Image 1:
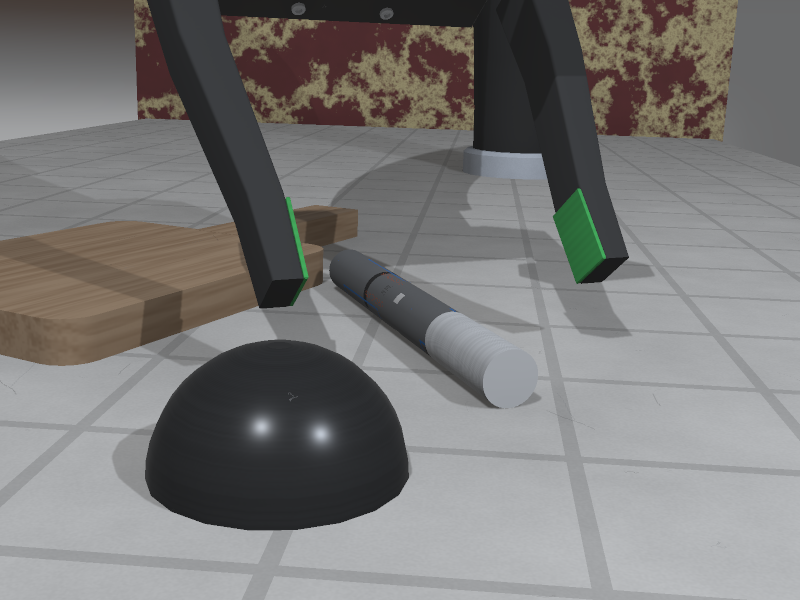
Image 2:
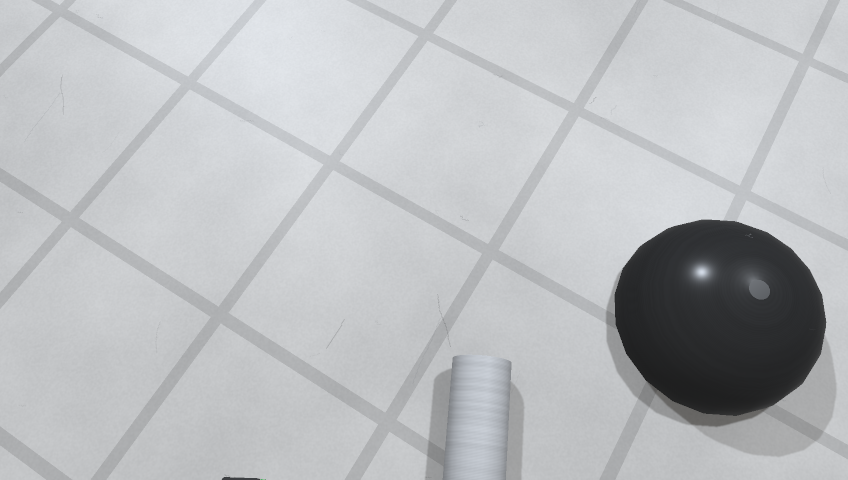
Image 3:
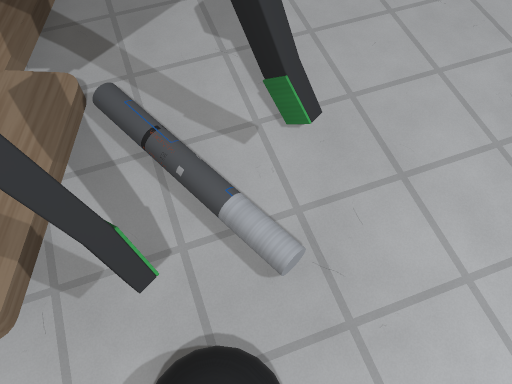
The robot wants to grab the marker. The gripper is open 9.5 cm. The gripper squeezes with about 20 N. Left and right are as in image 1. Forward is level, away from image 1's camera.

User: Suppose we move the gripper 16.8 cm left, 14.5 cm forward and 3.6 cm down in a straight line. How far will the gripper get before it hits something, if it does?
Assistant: About 5.1 cm
